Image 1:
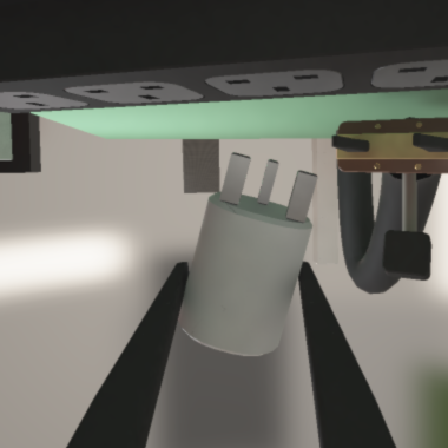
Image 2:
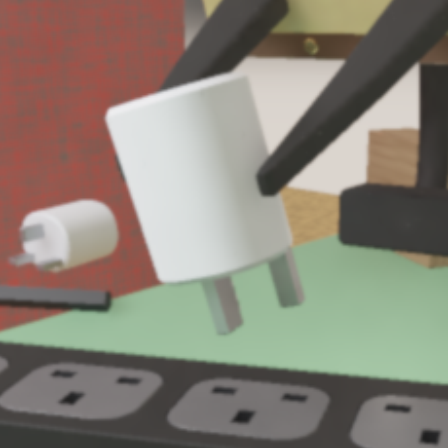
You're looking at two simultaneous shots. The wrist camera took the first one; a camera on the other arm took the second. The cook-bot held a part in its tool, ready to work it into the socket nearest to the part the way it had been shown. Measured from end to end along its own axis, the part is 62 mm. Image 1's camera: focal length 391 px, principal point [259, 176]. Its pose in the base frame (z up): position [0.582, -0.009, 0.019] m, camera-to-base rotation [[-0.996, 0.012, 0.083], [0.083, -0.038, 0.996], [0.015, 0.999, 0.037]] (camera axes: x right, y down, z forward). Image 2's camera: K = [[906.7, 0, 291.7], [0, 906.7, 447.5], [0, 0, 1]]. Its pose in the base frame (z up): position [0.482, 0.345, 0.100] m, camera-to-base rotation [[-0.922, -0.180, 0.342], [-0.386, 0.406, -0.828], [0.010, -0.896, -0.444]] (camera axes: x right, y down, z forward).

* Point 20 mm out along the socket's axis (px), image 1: [278, 144]
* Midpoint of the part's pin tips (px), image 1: [274, 161]
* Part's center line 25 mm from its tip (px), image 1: [255, 230]
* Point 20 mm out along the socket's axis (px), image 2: [249, 341]
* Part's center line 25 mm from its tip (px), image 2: [218, 233]

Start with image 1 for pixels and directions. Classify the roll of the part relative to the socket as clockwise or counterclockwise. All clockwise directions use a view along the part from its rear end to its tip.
Clockwise
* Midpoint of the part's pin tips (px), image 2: [244, 320]
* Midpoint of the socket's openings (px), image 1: [277, 85]
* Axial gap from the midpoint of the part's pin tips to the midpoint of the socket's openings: 26.0 mm

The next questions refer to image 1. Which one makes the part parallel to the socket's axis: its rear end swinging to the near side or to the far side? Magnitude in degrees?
Near side, 3 degrees
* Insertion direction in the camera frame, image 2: [-0.01, 0.90, 0.44]

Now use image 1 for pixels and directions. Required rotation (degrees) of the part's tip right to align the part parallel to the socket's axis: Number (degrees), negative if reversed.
-16

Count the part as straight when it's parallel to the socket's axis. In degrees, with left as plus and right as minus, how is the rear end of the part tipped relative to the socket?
+16°

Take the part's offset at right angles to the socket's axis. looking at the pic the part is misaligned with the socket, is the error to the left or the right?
to the left
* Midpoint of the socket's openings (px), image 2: [250, 406]
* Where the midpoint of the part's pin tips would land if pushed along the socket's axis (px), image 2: [245, 406]
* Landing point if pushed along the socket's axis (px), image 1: [273, 85]
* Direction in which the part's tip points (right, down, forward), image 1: [0.26, -0.96, -0.10]
